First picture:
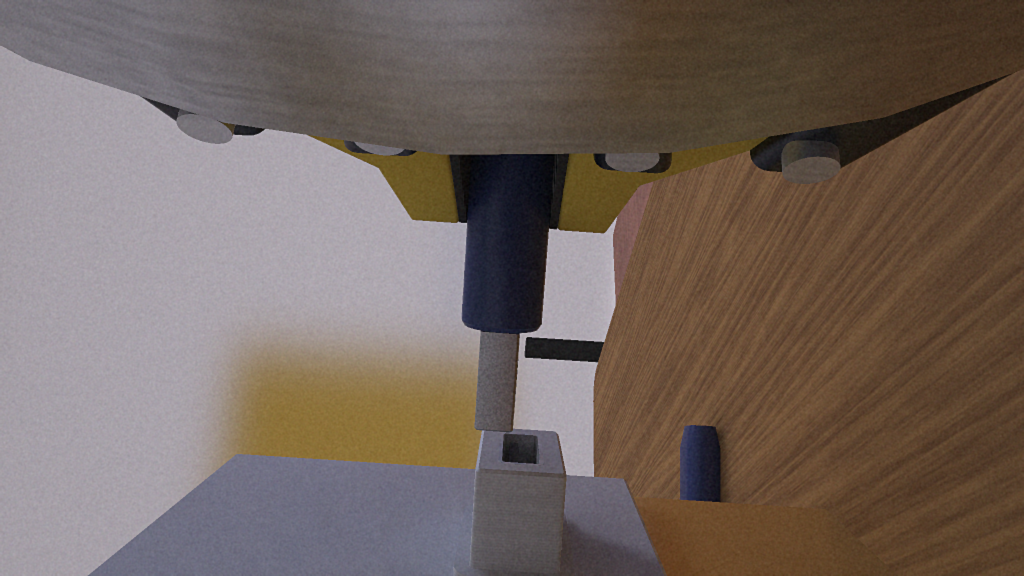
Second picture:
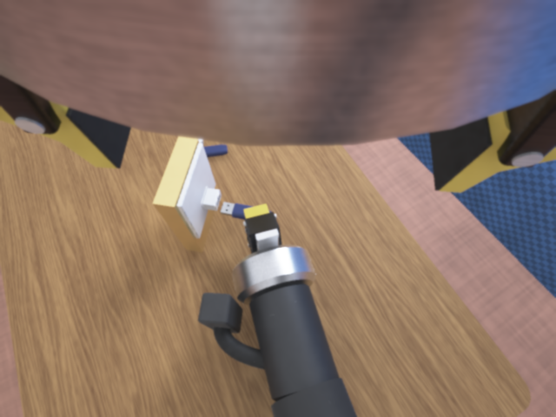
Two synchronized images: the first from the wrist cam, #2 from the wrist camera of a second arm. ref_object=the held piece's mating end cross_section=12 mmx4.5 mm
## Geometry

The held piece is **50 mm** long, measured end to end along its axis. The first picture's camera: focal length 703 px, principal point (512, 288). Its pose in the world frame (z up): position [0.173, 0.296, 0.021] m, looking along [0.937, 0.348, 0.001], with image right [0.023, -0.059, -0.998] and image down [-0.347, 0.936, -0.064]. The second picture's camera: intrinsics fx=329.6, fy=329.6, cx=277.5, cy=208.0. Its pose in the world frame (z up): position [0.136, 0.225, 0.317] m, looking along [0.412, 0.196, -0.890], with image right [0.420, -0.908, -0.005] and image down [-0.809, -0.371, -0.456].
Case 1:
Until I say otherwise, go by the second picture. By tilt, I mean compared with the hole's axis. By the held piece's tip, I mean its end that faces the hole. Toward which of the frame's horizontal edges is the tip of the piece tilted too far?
Toward the top edge
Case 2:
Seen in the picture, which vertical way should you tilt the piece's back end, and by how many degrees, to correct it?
Up, 3°
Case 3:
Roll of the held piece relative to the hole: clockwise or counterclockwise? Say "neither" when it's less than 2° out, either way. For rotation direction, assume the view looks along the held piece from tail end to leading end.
neither
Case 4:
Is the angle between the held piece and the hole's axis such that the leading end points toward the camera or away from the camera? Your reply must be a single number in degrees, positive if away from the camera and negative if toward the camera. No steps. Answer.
+1
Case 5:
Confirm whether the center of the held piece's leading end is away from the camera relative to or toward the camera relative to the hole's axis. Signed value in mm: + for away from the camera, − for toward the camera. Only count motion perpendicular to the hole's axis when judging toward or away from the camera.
-7
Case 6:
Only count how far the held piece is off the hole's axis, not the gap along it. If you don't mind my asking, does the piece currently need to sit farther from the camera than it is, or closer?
farther
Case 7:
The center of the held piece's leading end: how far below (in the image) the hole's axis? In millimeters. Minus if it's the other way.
+7
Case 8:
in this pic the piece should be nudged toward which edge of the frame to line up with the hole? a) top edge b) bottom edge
a
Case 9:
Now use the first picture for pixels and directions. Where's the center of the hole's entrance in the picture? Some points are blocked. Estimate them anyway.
(520, 448)
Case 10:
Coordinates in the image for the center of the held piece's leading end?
(495, 415)
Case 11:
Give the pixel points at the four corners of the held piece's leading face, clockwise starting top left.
(481, 400), (515, 402), (512, 433), (474, 430)
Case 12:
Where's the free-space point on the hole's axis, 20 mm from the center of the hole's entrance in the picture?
(530, 305)
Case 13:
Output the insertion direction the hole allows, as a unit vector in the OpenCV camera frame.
[-0.06, 0.99, 0.09]
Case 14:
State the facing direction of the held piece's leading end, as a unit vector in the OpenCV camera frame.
[-0.07, 0.99, 0.14]
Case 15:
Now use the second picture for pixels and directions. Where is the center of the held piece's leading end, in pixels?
(222, 207)
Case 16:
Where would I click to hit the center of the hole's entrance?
(218, 200)
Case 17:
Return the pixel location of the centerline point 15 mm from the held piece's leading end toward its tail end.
(236, 210)
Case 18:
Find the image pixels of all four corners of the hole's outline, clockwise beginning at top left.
(219, 193), (220, 196), (217, 206), (216, 204)
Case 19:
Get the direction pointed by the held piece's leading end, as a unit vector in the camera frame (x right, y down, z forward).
[-0.98, -0.19, 0.10]
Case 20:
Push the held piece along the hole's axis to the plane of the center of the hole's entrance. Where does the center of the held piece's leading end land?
(215, 206)
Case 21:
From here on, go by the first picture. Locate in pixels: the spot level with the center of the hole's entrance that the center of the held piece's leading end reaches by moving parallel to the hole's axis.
(492, 470)
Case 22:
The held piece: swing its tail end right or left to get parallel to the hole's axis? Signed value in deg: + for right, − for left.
0
